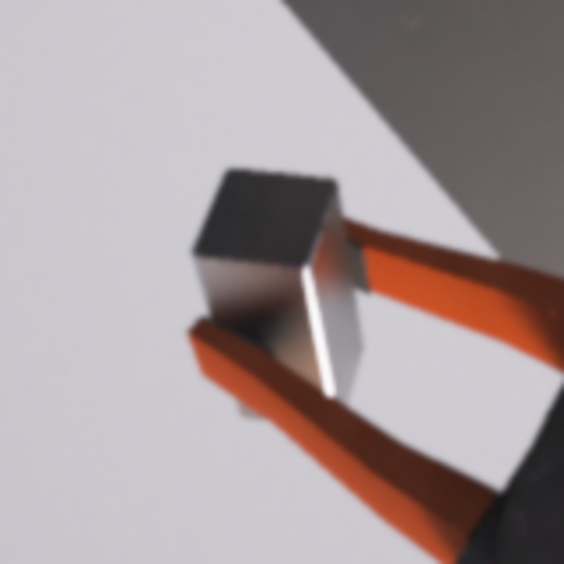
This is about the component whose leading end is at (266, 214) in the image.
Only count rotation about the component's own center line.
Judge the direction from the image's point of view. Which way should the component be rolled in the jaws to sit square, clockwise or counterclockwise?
Clockwise

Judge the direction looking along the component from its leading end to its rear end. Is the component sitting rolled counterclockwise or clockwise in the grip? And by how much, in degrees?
Counterclockwise, 22°
